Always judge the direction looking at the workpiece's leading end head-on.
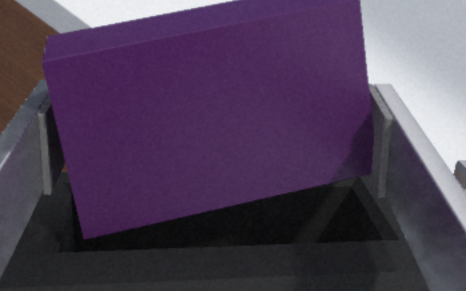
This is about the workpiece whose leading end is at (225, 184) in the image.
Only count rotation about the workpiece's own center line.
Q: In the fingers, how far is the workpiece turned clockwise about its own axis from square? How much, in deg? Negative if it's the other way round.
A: +10.0

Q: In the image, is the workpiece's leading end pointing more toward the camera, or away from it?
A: away

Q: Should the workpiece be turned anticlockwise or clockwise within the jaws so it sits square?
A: anticlockwise
